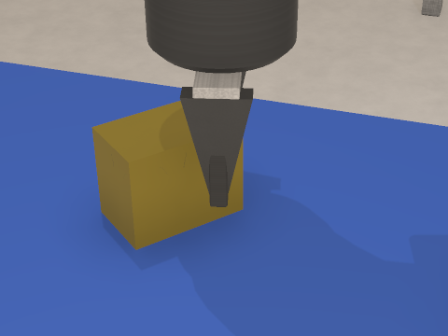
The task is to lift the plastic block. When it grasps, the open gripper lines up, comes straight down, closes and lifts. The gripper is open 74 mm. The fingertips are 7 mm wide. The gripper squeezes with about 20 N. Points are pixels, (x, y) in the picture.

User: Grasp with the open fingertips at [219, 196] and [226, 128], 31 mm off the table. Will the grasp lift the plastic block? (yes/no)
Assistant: no
